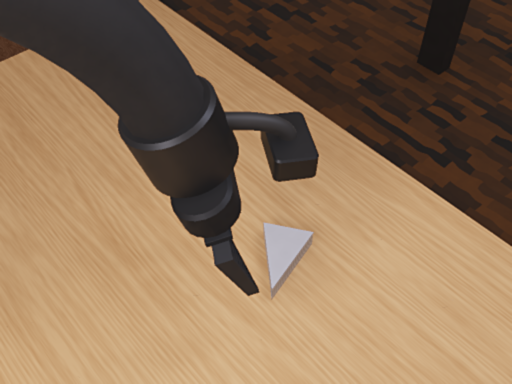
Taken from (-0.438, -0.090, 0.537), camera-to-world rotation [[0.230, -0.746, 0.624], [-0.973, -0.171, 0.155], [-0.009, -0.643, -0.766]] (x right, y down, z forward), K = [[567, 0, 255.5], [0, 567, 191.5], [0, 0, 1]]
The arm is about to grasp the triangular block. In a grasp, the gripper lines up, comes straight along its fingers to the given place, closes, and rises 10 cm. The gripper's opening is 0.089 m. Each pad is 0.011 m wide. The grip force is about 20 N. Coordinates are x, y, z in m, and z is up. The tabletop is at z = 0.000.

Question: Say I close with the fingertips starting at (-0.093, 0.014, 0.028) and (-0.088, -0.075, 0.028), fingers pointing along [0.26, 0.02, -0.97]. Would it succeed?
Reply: No.
